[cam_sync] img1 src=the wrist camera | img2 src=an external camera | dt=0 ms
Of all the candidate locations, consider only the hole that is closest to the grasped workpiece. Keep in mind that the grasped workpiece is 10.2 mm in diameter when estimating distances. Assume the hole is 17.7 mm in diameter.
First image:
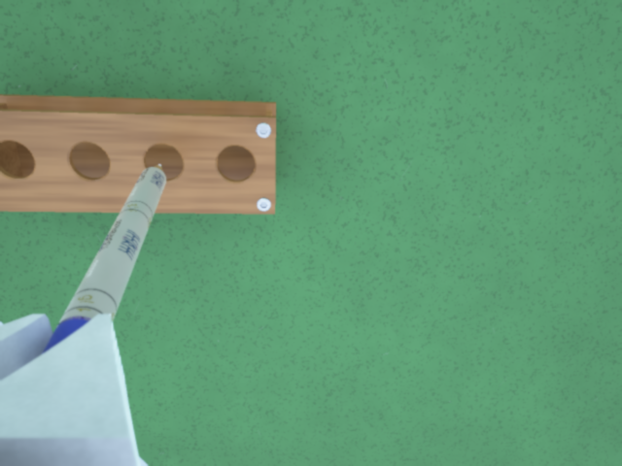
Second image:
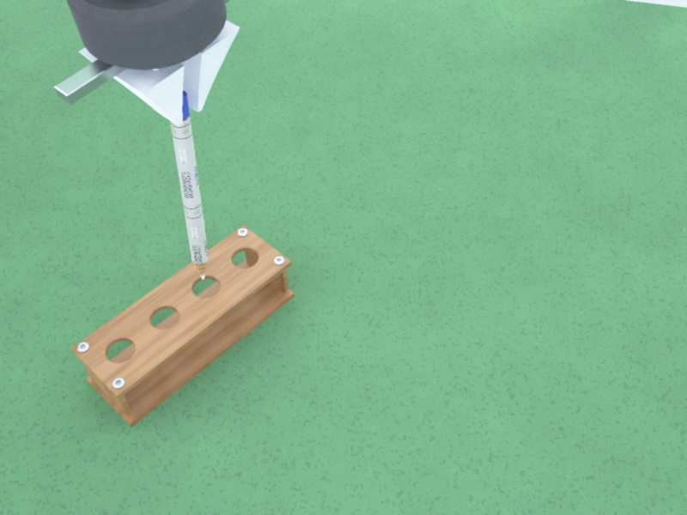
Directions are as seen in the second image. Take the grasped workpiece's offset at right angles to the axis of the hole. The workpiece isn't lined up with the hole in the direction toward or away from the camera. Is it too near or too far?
Too far
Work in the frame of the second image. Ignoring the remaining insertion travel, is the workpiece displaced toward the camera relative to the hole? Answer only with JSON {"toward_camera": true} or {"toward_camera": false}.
{"toward_camera": false}
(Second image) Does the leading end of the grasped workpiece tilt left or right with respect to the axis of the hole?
left
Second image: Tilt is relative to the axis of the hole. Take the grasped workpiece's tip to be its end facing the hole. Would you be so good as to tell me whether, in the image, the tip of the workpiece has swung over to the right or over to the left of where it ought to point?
It has swung 4° over to the left.
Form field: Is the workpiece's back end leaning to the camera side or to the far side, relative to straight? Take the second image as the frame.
The back end leans 3° to the far side.
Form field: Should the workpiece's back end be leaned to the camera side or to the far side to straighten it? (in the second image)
The back end should be leaned 3° to the camera side.
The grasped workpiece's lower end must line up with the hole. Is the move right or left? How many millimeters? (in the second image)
right, 0.6 mm
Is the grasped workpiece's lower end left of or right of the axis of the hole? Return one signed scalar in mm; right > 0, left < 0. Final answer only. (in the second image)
-0.6
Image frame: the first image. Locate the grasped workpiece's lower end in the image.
(159, 165)
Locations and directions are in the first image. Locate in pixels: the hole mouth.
(163, 163)
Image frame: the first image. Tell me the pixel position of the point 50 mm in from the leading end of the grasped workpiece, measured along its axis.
(140, 206)
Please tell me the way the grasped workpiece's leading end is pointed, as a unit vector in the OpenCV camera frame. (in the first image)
[-0.14, -0.42, 0.89]
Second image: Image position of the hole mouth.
(205, 286)
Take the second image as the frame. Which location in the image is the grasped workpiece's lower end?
(203, 279)
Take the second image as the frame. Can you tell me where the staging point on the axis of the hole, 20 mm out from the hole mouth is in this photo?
(201, 266)
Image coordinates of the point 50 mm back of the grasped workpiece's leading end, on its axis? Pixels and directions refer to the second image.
(194, 221)
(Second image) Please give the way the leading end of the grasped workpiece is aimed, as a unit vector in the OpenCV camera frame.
[-0.03, 0.69, 0.72]
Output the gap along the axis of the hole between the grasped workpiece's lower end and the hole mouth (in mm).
6.3 mm
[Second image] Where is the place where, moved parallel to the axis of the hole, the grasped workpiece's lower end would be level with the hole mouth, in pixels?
(204, 285)
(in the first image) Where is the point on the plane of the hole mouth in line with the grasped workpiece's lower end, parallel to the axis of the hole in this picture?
(162, 161)
